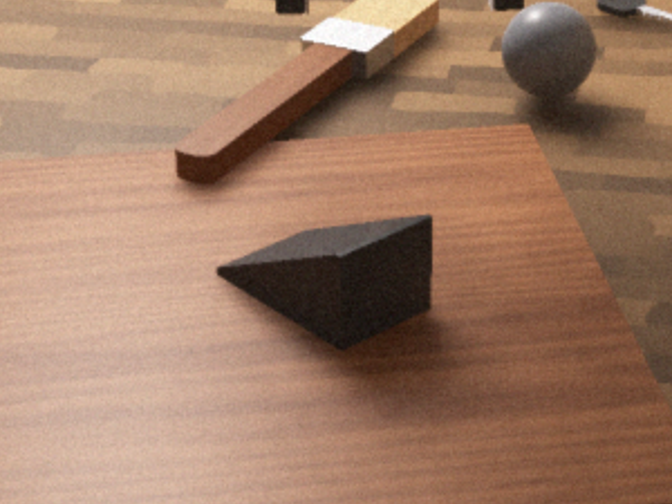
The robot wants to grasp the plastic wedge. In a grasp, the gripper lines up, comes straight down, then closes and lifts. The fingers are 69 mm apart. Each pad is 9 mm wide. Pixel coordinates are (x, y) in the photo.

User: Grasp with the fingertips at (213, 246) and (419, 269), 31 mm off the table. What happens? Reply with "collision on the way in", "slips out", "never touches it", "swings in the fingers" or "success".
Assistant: slips out
